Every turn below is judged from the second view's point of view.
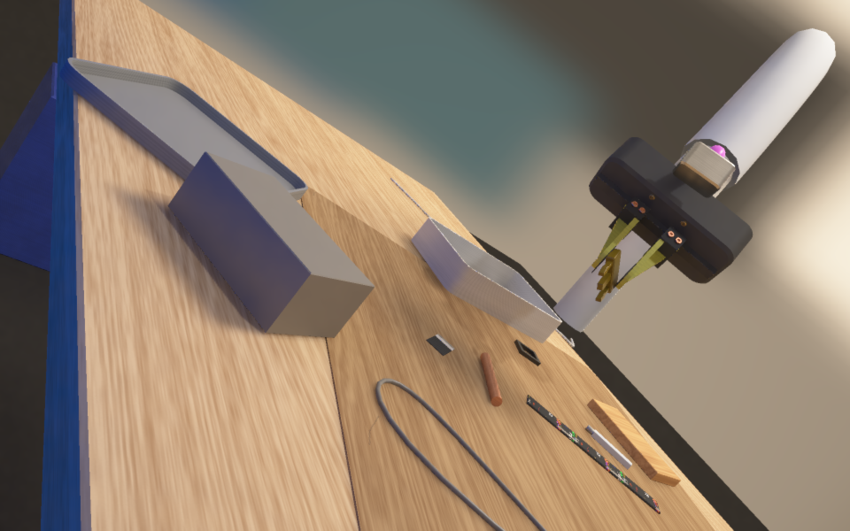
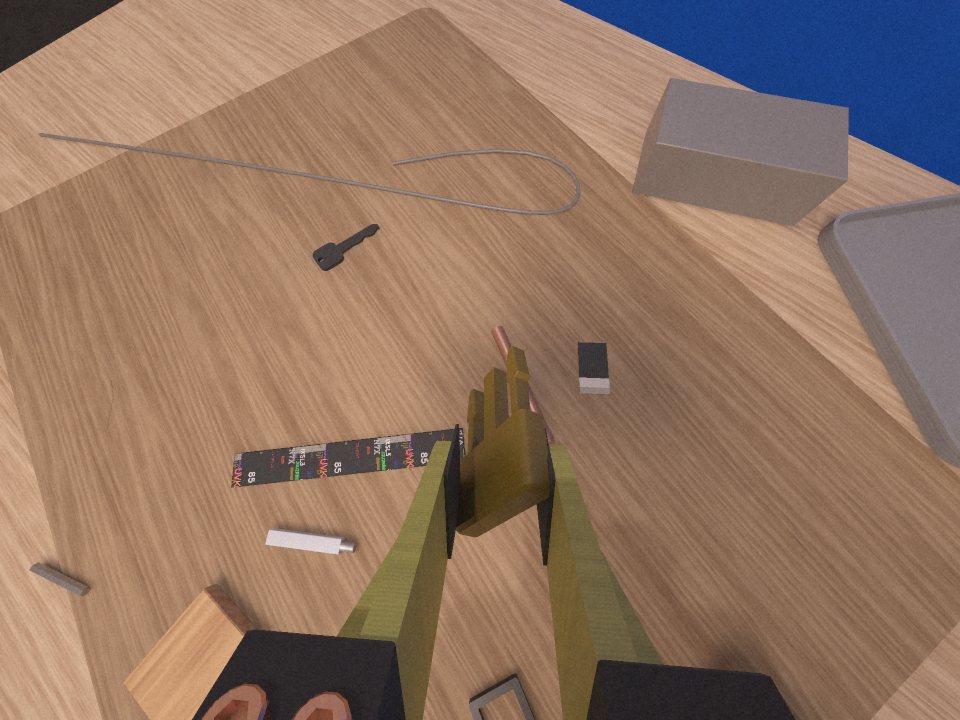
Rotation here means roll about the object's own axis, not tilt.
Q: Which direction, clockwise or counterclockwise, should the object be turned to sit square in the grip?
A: Counterclockwise

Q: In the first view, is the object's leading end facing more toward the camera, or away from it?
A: Toward
